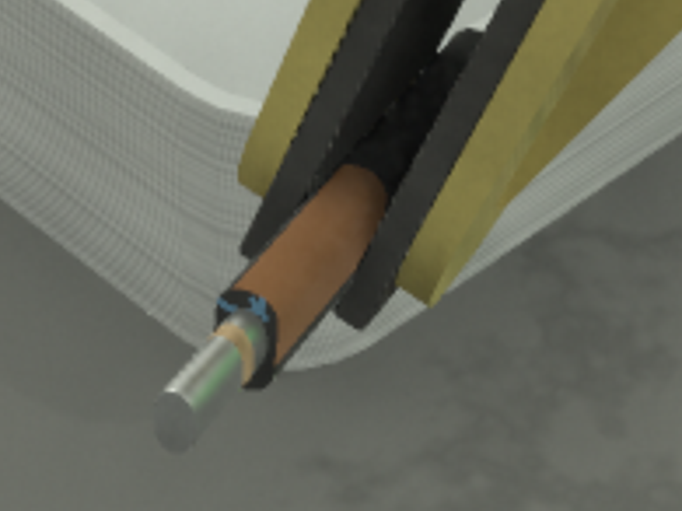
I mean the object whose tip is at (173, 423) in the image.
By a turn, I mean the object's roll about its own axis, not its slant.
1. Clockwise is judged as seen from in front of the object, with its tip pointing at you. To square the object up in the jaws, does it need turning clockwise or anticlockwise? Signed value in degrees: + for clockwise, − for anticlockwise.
+17
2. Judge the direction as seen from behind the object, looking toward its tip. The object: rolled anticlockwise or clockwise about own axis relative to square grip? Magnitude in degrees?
17° clockwise
